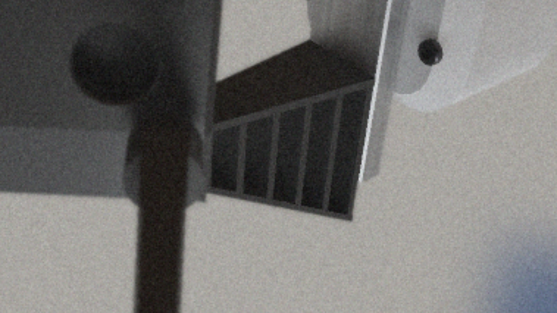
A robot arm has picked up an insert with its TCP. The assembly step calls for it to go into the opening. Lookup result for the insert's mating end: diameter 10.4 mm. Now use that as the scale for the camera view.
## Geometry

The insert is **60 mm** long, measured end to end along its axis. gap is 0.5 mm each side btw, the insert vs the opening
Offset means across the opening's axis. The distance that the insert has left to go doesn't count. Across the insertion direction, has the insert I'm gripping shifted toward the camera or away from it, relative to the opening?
It has shifted away from the camera.
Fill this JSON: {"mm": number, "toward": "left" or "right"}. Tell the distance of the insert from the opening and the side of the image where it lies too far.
{"mm": 7.7, "toward": "right"}
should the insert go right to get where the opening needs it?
no
